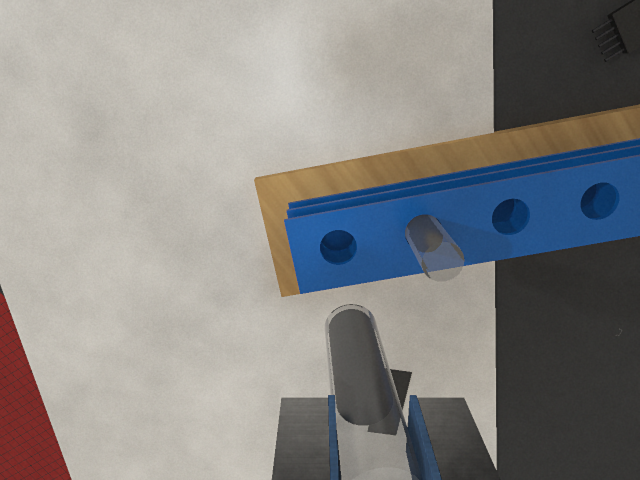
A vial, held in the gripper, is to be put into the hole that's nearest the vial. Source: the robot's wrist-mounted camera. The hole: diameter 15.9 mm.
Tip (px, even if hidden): (350, 325)
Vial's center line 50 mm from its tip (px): (374, 451)
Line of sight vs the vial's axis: 30°
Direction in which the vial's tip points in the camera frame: [-0.04, -0.33, 0.94]
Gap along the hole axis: 69.0 mm
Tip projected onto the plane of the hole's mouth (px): (340, 246)
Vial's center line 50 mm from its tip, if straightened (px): (365, 451)
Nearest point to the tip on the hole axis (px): (346, 327)

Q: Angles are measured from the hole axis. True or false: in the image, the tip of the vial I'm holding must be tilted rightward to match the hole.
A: True

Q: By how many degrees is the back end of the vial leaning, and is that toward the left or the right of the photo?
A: 2°, toward the right.
